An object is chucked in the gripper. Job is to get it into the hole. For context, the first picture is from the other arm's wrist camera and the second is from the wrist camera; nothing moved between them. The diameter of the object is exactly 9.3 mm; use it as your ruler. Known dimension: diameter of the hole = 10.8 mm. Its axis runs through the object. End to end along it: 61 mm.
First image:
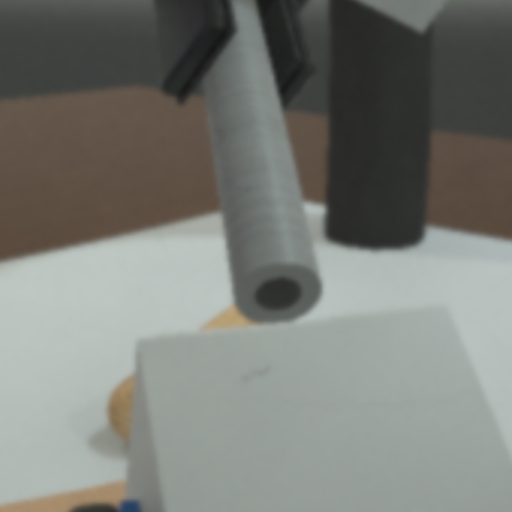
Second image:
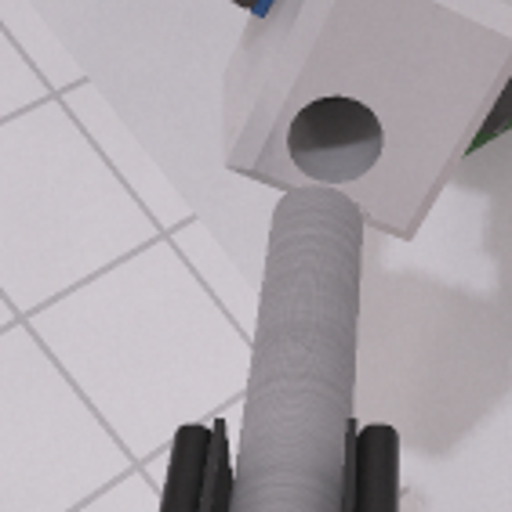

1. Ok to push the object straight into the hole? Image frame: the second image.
No. Tilt the object's back end 6 degrees right, pivoting on its leading end. Shift the object 3.0 mm right and 1.4 mm away from the camera. Then push it straight in.
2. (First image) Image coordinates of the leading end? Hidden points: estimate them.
(278, 294)
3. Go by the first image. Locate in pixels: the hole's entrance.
(288, 449)
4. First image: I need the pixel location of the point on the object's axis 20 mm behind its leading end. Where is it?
(256, 174)
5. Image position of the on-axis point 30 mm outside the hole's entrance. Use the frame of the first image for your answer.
(228, 225)
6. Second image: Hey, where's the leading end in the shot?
(317, 225)
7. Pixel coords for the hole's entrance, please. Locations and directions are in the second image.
(335, 140)
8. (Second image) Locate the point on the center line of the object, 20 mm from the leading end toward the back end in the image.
(305, 343)
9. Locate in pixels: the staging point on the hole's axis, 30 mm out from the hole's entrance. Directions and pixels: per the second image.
(356, 291)
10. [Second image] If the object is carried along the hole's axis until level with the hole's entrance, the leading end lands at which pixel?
(307, 132)
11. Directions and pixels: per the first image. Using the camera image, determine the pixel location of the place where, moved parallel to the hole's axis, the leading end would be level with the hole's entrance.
(322, 446)
